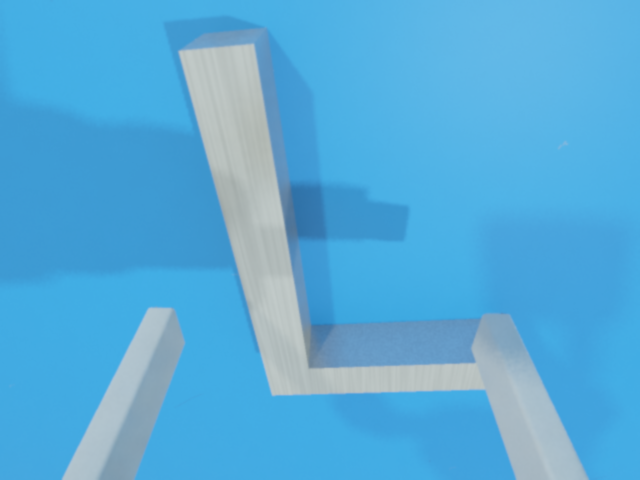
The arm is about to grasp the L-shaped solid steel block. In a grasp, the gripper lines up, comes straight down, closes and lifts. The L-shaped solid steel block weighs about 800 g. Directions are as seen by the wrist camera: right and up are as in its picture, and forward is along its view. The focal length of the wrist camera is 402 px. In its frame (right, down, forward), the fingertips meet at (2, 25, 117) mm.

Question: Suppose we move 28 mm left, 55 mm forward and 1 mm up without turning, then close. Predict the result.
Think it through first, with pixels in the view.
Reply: Open fingertips: (160, 294) and (358, 297)
Their height above the table: 5 mm
Way in: clear.
The fingers overlap it by 19 mm from their tips.
Width at the pads: 18 mm
Once gripped, the pads press on it head-on.
Weight: about 800 g
Center of mass: (327, 296), 20 mm horizontally from the middle of where it's gripped
The pads can hold that.
Answer: It's held firmly, and lifts cleanly.

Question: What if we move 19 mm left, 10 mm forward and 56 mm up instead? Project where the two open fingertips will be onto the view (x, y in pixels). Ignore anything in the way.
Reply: (132, 139) and (401, 142)

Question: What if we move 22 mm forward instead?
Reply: (203, 309) and (449, 313)

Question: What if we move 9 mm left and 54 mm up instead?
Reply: (151, 137) and (443, 140)

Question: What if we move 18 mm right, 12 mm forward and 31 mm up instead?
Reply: (250, 217) and (515, 221)

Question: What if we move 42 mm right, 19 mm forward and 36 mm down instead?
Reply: (324, 417) and (578, 423)
